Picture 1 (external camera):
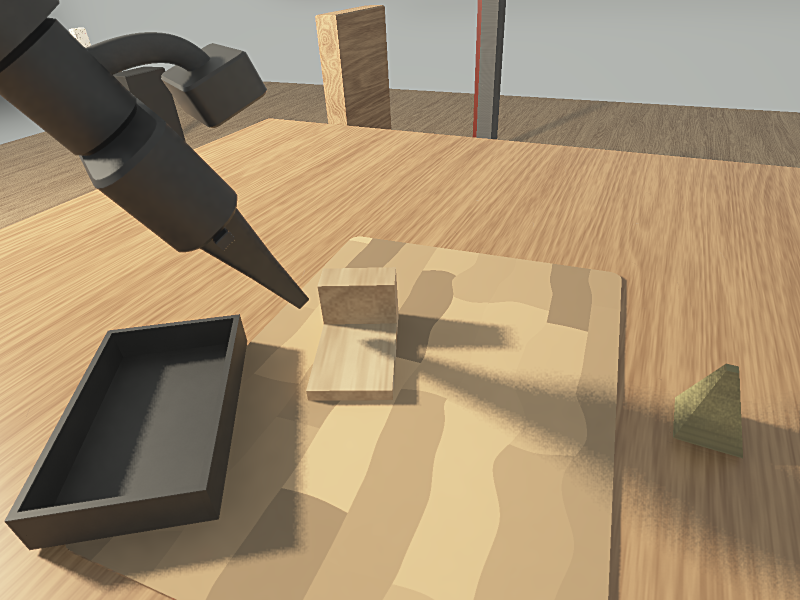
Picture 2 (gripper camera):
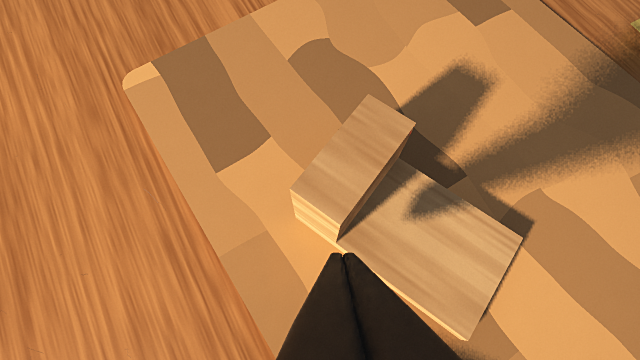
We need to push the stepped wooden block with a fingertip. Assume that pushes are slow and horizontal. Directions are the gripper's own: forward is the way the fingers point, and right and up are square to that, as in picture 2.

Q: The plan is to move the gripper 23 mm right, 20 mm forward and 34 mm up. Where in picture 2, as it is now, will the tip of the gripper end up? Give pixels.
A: (393, 172)

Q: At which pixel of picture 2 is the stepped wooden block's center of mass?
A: (379, 199)

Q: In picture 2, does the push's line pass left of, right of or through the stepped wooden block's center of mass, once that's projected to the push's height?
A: Through it

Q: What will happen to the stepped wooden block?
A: It slides along with almost no turn.

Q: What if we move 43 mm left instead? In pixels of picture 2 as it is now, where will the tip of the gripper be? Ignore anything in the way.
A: (232, 263)

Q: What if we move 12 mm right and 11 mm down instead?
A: (371, 291)
